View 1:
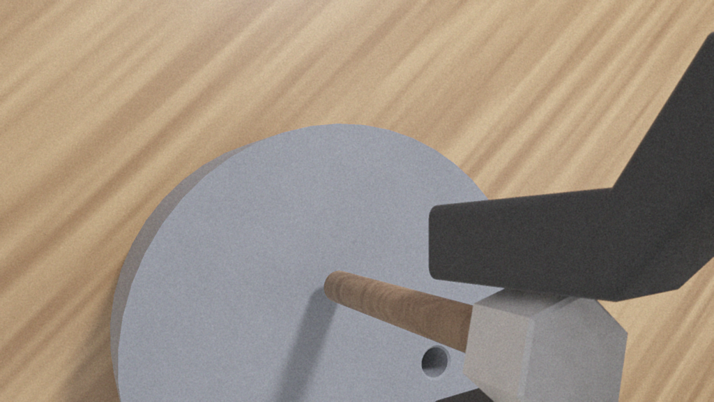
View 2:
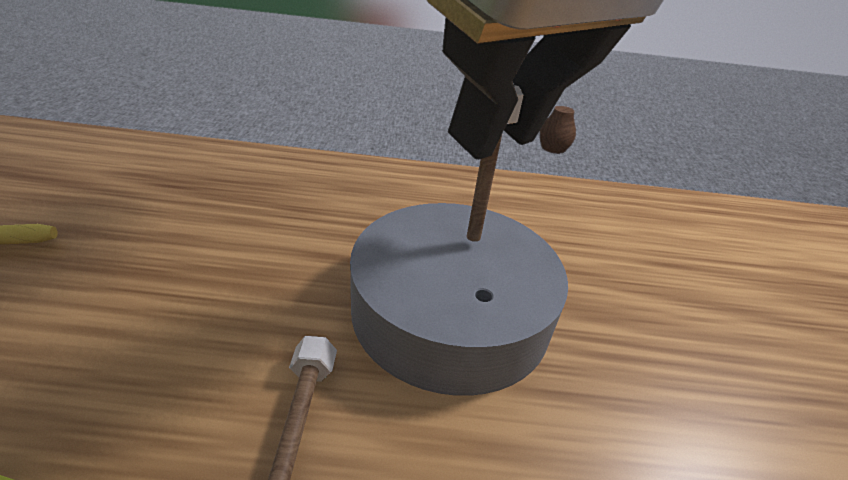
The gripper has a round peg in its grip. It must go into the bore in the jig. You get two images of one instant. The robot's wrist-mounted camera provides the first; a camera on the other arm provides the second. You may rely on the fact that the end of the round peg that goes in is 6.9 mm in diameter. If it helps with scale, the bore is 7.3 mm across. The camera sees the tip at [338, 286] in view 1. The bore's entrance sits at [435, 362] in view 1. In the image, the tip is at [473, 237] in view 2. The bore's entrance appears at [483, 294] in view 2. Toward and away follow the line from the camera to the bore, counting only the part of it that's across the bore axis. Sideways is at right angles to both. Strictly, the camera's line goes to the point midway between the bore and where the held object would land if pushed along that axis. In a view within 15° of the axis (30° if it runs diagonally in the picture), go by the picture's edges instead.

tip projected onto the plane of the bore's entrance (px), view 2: [472, 245]
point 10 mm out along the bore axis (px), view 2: [487, 277]
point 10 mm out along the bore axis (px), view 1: [458, 373]
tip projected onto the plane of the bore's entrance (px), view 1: [330, 283]
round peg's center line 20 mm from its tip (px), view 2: [480, 201]

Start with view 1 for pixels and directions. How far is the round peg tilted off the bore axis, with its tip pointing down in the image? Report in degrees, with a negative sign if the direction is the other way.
0

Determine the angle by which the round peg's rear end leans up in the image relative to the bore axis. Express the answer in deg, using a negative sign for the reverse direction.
0

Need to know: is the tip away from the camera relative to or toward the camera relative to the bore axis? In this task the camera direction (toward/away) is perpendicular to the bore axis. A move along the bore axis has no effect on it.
toward

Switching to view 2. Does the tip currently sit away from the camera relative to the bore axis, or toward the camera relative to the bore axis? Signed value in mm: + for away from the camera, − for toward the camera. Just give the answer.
32.7

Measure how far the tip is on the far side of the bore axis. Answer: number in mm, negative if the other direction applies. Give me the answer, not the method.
32.7
